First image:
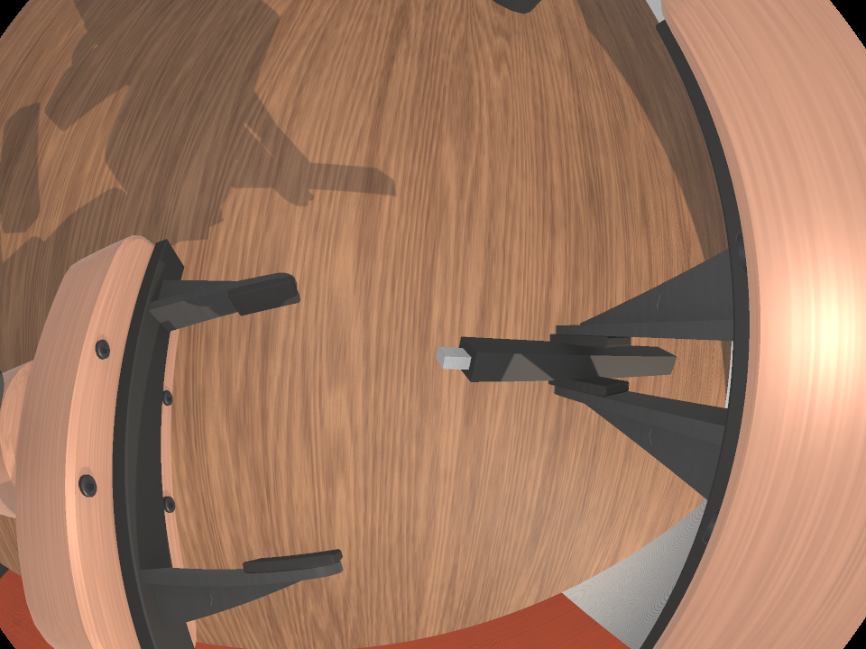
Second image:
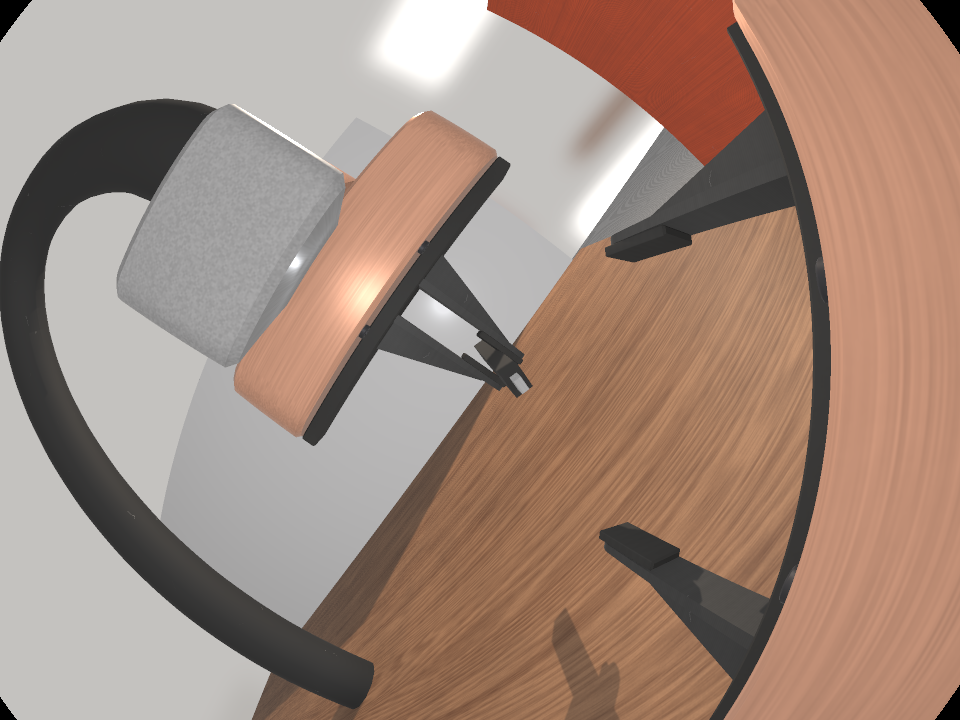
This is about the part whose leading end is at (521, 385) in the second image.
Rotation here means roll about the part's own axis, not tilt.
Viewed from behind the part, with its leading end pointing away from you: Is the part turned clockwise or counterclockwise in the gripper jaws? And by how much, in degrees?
counterclockwise, 19 degrees
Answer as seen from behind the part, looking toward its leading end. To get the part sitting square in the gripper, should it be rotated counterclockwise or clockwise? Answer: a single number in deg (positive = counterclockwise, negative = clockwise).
-19
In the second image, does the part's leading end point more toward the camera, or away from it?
toward
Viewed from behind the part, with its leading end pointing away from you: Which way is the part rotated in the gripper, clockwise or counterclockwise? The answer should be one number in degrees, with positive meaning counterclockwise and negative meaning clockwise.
19
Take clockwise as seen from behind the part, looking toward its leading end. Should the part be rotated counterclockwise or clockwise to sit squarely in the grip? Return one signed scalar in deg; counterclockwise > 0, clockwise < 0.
-19
